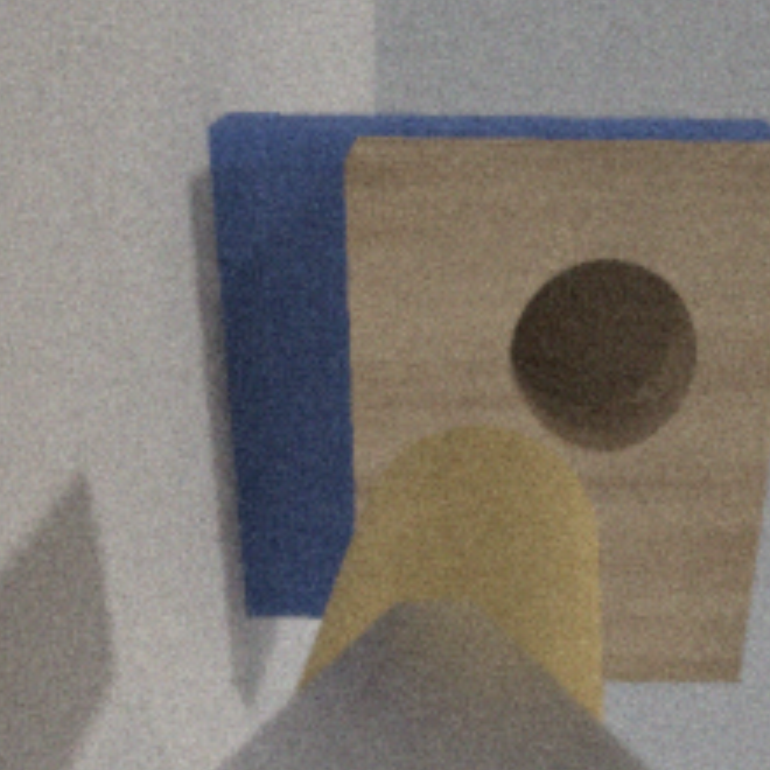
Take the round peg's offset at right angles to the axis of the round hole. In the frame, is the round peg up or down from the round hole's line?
It's up from the line in the frame.

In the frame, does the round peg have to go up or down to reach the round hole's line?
It has to go down in the frame.

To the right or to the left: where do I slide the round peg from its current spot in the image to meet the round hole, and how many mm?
To the right, 21.5 mm

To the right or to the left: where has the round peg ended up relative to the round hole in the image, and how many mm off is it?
To the left, 21.5 mm

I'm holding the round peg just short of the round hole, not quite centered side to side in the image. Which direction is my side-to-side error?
Leftward.
